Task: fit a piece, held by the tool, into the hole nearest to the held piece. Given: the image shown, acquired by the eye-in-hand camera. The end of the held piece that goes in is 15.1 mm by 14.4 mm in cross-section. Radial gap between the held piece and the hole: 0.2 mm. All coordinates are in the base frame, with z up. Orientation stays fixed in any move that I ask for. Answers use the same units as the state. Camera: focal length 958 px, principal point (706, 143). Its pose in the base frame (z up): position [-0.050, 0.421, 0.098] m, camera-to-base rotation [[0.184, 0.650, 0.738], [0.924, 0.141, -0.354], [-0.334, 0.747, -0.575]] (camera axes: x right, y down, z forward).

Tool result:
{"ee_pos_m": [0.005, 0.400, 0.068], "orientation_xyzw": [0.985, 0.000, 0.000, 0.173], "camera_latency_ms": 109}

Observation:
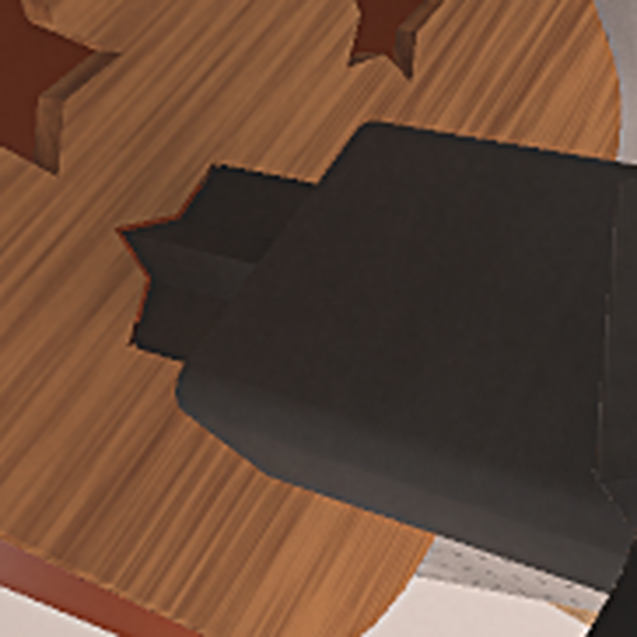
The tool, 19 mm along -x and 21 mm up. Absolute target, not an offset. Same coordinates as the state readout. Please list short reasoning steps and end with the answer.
Now at [0.005, 0.400, 0.068]
Move by [-0.019, 0.000, 0.021]
x: 0.005 - 0.019 = -0.014
y: 0.400 + 0.000 = 0.400
z: 0.068 + 0.021 = 0.089
=> [-0.014, 0.400, 0.089]

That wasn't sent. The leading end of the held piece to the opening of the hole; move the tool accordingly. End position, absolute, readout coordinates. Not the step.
[0.006, 0.398, 0.067]

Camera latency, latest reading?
109 ms
